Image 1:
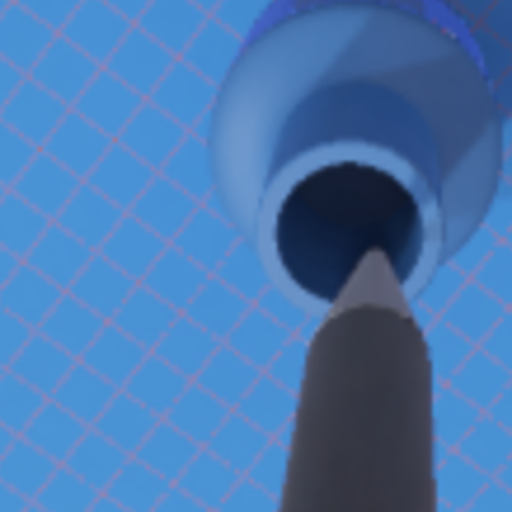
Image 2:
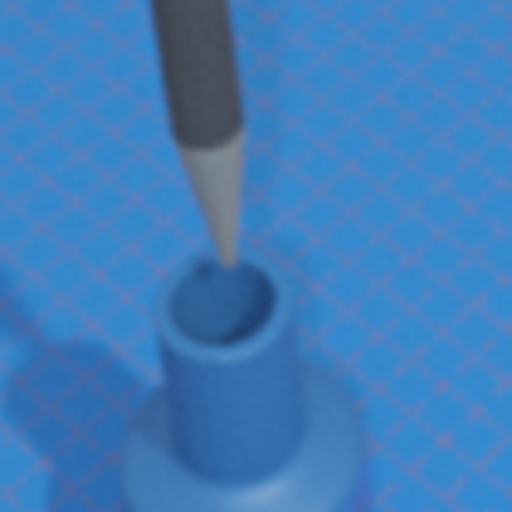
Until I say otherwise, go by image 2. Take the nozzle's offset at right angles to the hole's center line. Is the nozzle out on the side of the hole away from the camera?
Yes
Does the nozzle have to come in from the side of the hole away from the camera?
Yes
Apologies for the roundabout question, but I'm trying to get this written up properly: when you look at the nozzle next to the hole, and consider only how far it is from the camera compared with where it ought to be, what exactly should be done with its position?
Move it closer to the camera
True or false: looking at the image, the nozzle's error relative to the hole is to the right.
True
